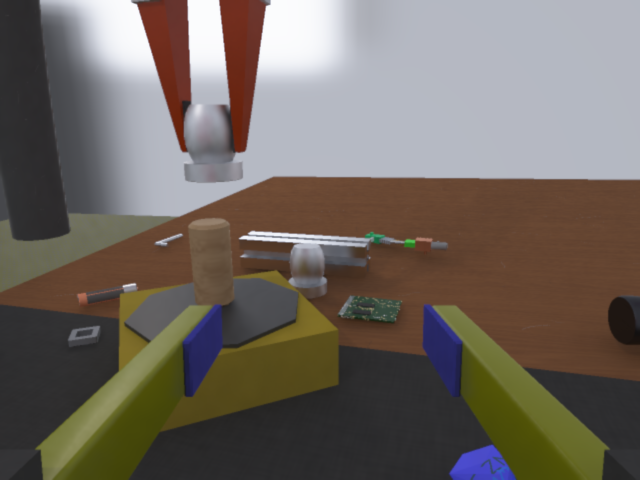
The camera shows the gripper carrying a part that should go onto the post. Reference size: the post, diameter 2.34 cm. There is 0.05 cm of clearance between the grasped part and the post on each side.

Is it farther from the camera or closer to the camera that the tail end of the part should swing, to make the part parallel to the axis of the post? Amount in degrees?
0 degrees

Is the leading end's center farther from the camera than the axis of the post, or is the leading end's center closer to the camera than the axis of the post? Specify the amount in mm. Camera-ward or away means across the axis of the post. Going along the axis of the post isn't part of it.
Unclear from this view: probably between 7 mm closer and 5 mm farther. I'd look again from closer, or from another side.
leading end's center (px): (214, 178)
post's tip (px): (208, 221)
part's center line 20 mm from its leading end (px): (212, 143)
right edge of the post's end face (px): (225, 220)
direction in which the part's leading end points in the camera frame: [0.01, 0.97, 0.25]
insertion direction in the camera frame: [0.02, 0.97, 0.26]

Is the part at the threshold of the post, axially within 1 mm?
no
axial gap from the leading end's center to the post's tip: 24 mm
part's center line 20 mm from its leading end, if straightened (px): (211, 143)
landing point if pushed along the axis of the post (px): (217, 220)
